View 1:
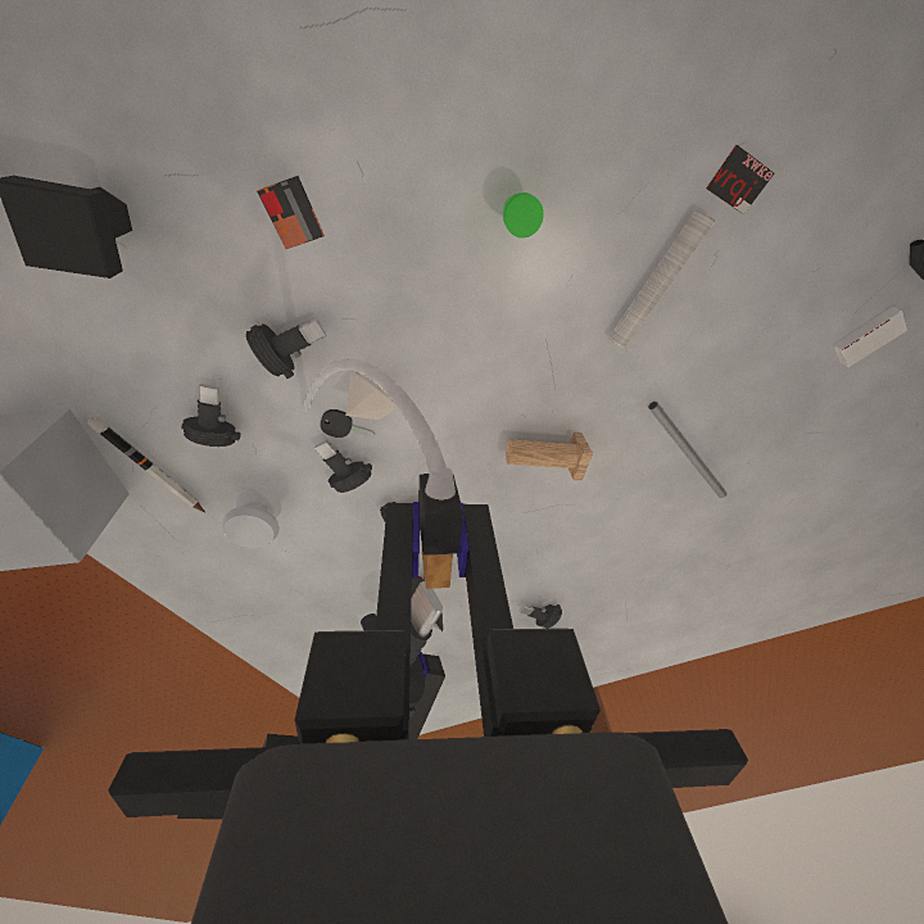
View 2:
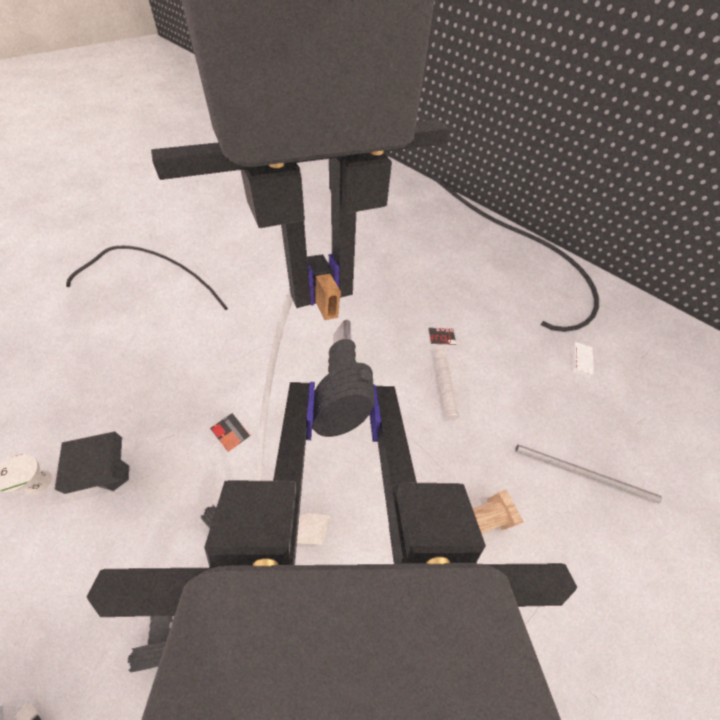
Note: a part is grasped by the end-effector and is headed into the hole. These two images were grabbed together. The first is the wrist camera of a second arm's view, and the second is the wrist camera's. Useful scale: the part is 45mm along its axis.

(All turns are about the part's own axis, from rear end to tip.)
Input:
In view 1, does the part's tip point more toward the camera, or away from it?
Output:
Toward
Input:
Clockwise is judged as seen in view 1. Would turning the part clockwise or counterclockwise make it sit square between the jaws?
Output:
Clockwise
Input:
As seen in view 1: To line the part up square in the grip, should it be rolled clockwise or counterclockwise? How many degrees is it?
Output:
23° clockwise
